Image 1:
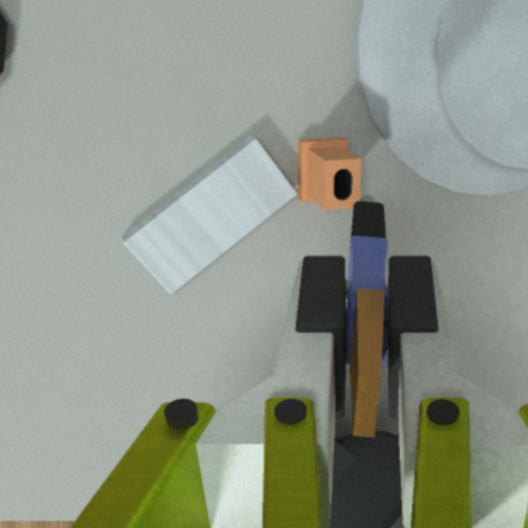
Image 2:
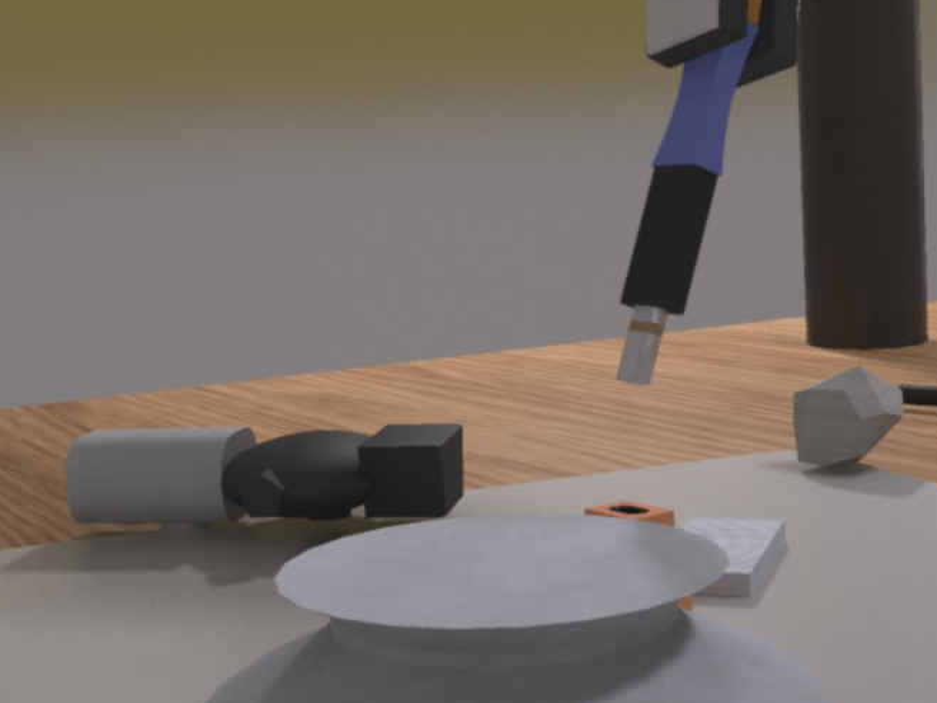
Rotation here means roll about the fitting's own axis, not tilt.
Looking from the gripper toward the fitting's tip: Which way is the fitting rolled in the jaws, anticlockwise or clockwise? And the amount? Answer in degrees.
4.9° clockwise
